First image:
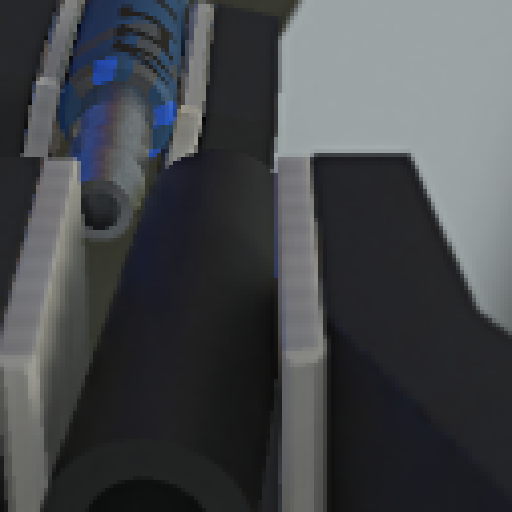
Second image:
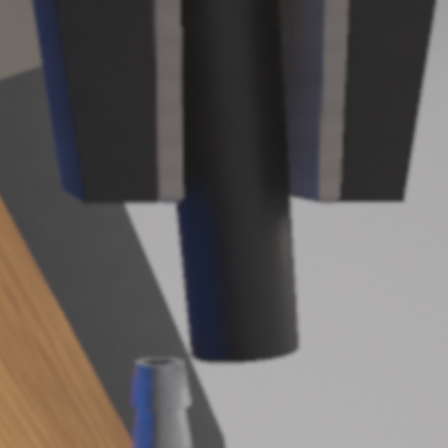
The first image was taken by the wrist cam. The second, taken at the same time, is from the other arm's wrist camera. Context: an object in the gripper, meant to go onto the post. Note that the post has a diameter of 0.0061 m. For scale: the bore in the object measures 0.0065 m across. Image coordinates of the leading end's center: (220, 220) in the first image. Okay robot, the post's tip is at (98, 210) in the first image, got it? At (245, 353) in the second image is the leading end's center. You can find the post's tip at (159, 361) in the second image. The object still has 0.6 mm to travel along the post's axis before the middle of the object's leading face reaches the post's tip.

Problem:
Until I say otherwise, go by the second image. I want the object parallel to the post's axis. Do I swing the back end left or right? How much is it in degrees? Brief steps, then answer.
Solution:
Leading end at (245, 353)
30 mm back along its center line: (218, 16)
If it were straight, that would be at (245, 16)
The difference has a component of 27.4 px left
At about 11.18 px/mm, that's 27.4 / 11.18 = 2.5 mm
Its back end leans asin(2.5 / 30) = 5° that way, so its leading end points right
Answer: 5 degrees right
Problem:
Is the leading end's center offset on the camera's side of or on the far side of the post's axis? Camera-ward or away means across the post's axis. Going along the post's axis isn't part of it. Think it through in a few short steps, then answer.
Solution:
The second image: leading end at (245, 353), post at (159, 361)
The first image: leading end at (220, 220), post at (98, 210)
Let g be the gap along the axis, d the offset away from the second image's camera, and s the offset to the right in the second image
s ≈ 8.6 mm
In the second image it looks 0.7 mm out along the axis: 0.98 g + 0.18 d - 0.01 s = 0.7
In the first image it looks -0.9 mm out along the axis: 0.43 g - 0.9 d = -0.9
Solving: g = 0.6 mm, d = 1.3 mm
Answer: Far side
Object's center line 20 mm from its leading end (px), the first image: (188, 356)
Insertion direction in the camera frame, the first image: [-0.05, -0.42, 0.91]
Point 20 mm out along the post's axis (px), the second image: (153, 143)
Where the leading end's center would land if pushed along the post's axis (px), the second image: (245, 359)
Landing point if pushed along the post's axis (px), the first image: (221, 216)
